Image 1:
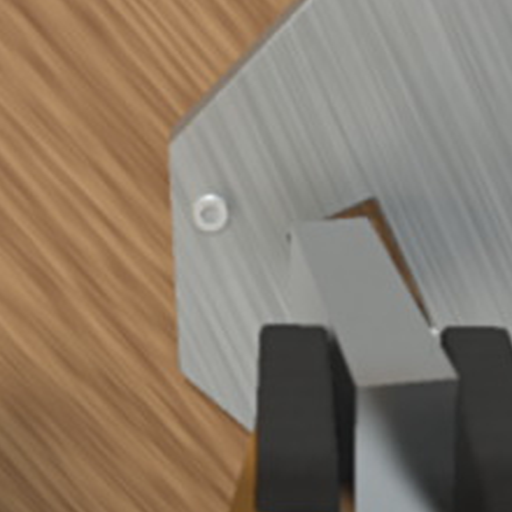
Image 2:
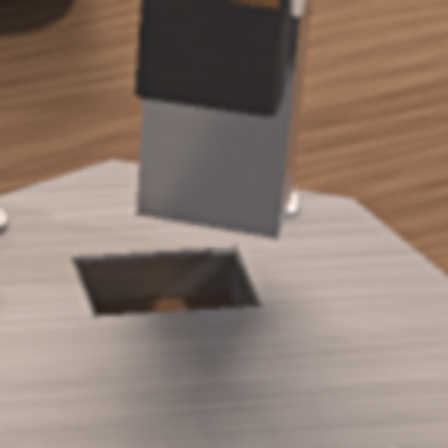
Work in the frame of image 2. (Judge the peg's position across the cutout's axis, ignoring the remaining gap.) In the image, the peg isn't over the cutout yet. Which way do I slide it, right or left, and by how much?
Left, 4.9 mm
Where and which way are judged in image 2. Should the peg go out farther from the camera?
No
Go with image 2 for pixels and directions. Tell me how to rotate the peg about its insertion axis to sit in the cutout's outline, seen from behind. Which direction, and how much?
Counterclockwise, 24 degrees
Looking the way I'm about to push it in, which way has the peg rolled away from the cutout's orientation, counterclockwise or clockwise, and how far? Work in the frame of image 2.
Clockwise, 24°.
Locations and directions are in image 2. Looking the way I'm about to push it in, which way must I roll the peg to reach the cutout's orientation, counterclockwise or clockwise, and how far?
Counterclockwise, 24°.
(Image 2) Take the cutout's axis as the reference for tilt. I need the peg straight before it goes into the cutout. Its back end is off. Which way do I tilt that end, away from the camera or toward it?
Away from the camera.
